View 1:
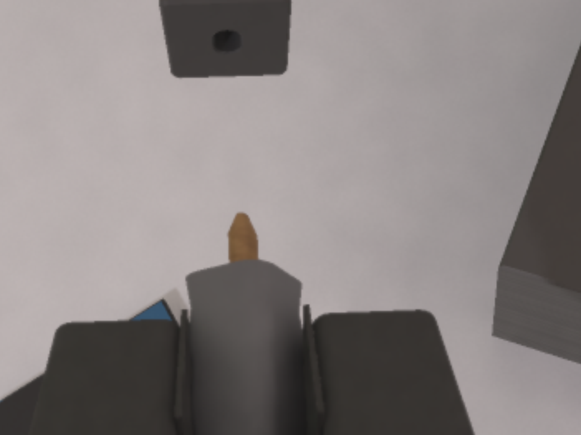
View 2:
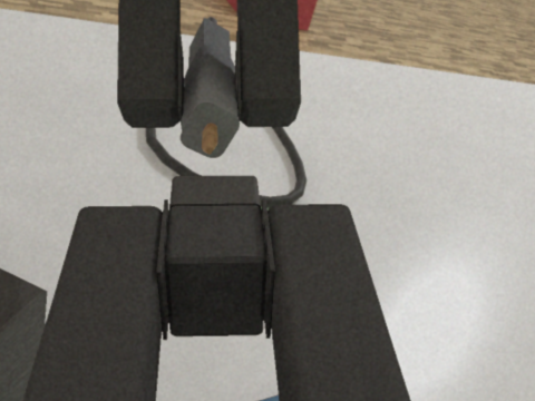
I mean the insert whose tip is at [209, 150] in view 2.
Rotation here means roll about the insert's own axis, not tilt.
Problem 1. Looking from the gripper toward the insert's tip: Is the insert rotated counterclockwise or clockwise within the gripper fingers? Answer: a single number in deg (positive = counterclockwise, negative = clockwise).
29

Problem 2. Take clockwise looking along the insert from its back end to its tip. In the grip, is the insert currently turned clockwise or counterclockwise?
Counterclockwise

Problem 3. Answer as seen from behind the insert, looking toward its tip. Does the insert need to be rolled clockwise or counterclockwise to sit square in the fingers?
Clockwise

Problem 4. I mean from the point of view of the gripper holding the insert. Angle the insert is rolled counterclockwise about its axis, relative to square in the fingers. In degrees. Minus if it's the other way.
29
